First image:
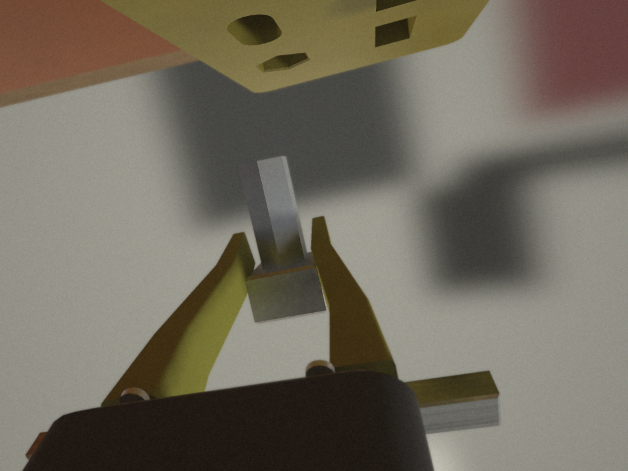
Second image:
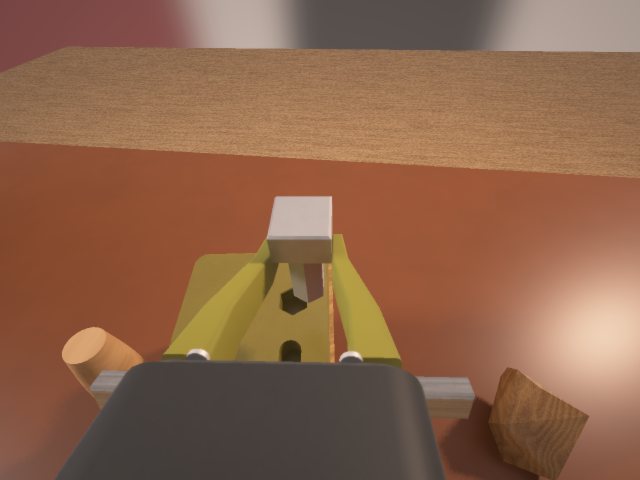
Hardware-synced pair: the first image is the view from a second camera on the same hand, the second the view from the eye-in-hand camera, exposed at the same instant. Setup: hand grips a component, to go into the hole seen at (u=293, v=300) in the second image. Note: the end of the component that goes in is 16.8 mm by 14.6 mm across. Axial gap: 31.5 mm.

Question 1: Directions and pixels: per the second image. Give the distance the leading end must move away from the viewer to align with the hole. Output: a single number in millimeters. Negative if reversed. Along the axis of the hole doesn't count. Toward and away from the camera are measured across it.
14.0
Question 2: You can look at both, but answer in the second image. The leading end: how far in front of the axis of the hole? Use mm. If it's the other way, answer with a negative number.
14.0
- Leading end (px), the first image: [262, 161]
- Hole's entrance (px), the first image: [283, 62]
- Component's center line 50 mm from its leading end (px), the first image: [295, 304]
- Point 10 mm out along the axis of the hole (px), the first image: [289, 92]
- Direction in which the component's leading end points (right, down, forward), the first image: [-0.21, -0.97, -0.13]
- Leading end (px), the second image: [309, 288]
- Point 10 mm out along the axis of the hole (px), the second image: [291, 291]
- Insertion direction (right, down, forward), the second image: [0.03, 0.66, 0.75]
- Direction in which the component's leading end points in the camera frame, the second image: [0.03, 0.67, 0.74]
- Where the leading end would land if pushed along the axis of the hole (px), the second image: [313, 318]
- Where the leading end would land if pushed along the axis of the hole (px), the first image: [240, 63]
